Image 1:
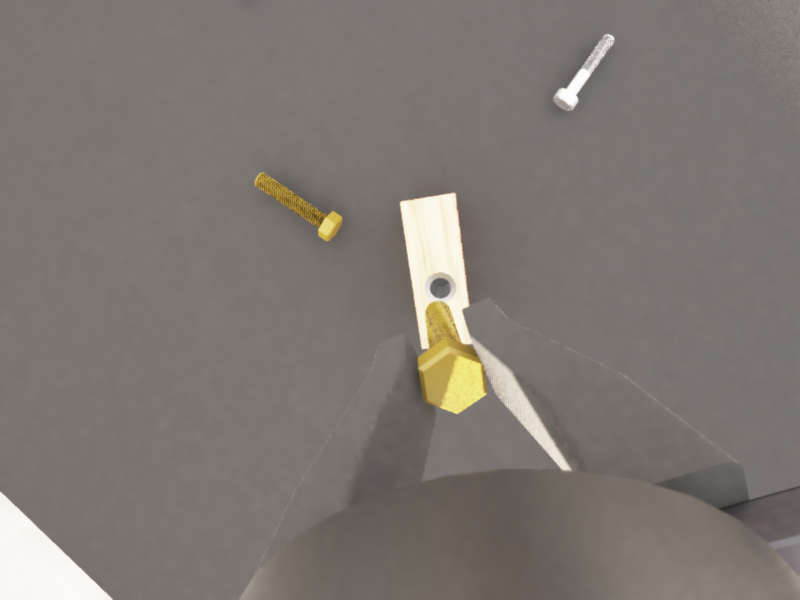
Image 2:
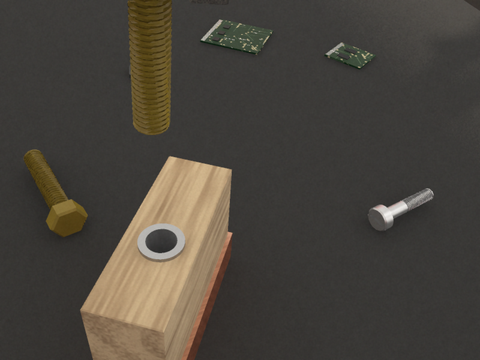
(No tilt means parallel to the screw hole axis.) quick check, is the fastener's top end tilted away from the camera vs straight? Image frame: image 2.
no
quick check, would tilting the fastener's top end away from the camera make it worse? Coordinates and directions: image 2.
no
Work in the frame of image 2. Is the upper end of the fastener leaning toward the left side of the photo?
No
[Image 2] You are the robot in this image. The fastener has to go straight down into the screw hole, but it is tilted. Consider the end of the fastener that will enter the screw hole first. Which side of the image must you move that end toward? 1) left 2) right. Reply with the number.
2
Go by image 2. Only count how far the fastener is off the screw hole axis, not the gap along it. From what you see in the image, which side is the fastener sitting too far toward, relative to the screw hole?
The left
